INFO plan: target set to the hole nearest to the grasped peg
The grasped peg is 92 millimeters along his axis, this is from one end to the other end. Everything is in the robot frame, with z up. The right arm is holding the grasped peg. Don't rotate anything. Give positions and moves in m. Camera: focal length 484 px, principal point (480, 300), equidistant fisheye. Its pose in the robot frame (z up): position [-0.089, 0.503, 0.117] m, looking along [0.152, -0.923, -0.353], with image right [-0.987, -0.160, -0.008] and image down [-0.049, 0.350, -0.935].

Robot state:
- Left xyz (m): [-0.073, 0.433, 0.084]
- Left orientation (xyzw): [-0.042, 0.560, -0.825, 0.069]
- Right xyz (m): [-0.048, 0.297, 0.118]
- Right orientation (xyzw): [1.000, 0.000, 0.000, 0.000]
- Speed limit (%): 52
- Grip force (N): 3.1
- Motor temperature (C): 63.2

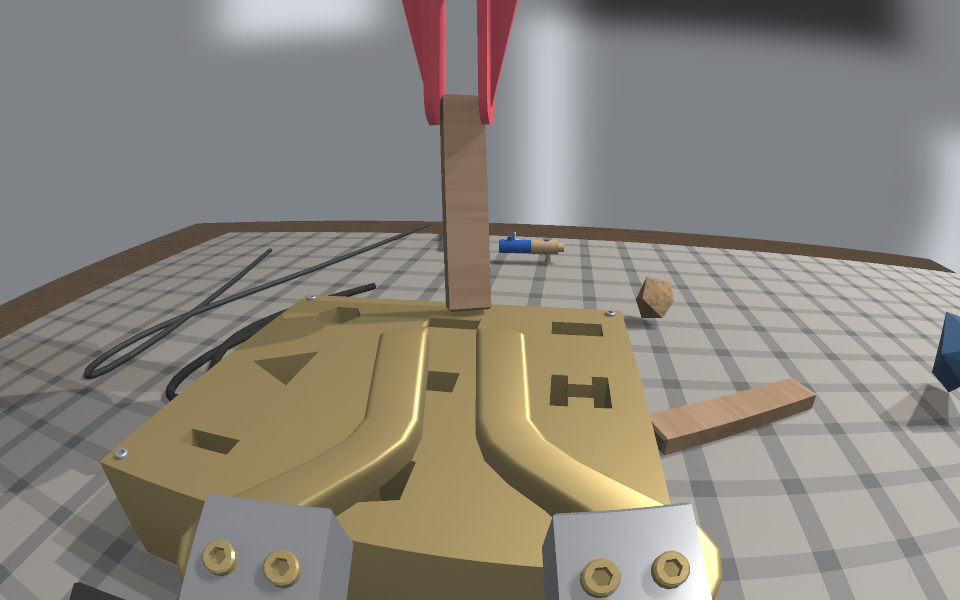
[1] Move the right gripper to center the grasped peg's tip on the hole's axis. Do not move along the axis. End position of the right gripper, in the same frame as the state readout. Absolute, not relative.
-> [-0.043, 0.307, 0.118]
